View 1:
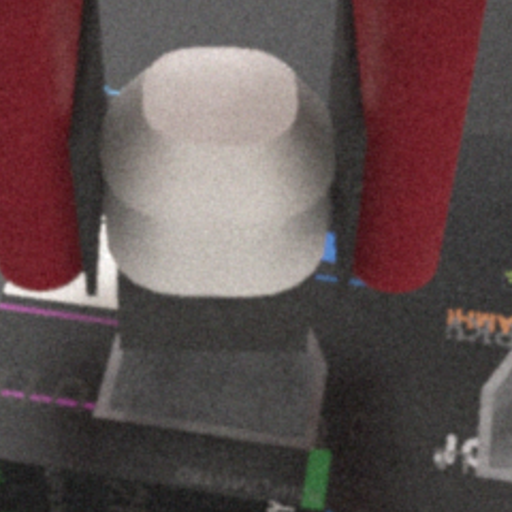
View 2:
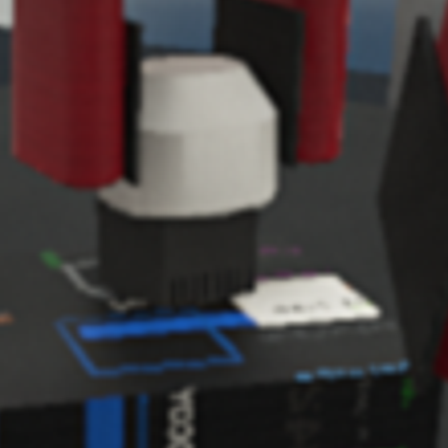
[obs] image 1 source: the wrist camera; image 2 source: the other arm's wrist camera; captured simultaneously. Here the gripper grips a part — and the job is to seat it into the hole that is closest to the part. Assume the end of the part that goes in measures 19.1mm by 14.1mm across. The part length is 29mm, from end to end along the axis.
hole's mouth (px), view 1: (218, 364)
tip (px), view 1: (213, 297)
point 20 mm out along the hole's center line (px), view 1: (219, 234)
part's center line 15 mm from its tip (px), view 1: (216, 203)
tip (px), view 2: (185, 286)
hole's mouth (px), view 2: (154, 278)
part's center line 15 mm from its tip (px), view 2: (185, 177)
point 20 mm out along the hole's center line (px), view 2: (158, 135)
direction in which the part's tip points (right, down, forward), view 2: [0.03, 0.93, 0.36]
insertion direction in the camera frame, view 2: [0.00, 0.93, 0.37]
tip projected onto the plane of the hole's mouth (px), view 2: (184, 295)
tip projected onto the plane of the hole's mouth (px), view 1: (213, 304)
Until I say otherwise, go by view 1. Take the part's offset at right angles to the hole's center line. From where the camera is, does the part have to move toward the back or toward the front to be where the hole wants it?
front
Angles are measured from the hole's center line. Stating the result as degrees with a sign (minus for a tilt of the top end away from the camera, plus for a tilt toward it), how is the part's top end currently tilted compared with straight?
+2°
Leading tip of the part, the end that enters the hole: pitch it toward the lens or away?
Toward the lens
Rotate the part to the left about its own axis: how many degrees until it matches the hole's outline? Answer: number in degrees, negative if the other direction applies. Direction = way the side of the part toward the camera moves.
10
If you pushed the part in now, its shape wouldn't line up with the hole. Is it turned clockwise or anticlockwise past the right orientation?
It's turned anticlockwise past it.
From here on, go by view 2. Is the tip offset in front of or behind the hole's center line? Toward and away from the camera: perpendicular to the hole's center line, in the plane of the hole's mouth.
in front
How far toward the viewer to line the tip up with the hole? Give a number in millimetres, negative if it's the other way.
-7
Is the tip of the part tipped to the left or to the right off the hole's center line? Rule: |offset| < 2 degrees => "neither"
neither
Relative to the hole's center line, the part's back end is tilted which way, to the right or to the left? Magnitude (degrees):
1 degree left
